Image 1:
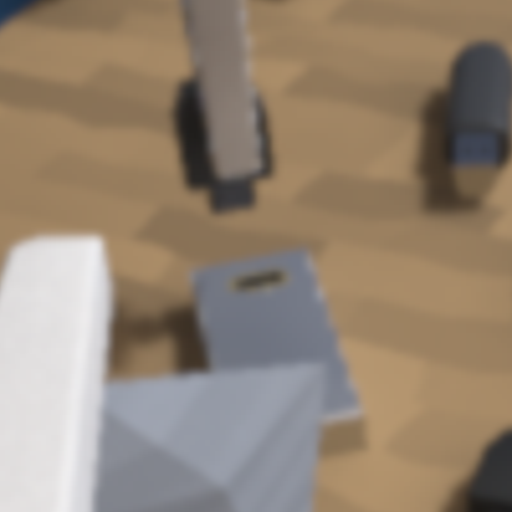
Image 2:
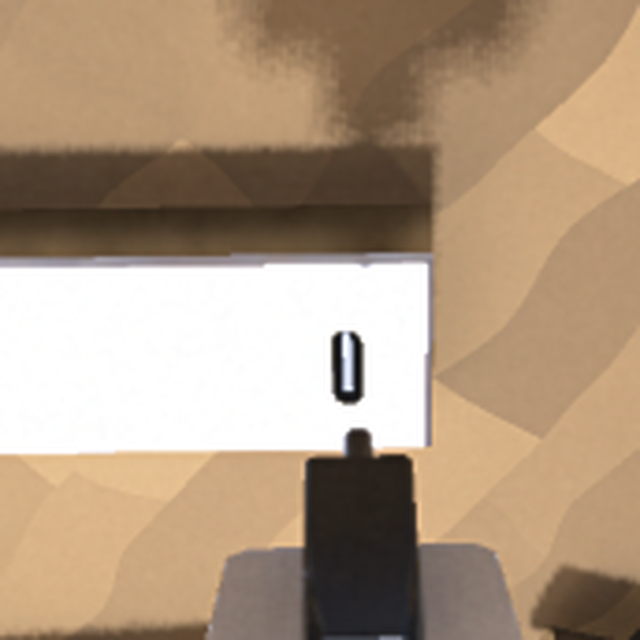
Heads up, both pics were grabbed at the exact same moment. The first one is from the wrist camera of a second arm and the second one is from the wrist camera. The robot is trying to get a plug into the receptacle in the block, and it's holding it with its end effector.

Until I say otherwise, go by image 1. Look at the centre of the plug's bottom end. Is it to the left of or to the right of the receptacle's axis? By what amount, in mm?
left, 2 mm

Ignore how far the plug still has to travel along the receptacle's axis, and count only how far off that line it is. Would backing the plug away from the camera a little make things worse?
Yes

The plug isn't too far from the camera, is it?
Yes, it is.
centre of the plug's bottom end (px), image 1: (233, 208)
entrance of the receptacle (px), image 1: (258, 280)
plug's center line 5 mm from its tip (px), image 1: (229, 183)
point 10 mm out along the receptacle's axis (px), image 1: (251, 234)
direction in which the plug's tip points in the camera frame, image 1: [0.08, 0.78, 0.62]
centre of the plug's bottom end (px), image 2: (358, 461)
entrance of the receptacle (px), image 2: (347, 368)
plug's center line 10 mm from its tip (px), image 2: (361, 547)
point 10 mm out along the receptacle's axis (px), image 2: (346, 440)
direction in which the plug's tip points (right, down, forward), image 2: [-0.04, -0.78, 0.63]
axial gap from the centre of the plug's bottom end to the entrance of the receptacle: 15 mm
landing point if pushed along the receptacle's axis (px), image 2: (359, 347)
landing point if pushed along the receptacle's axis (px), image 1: (244, 279)
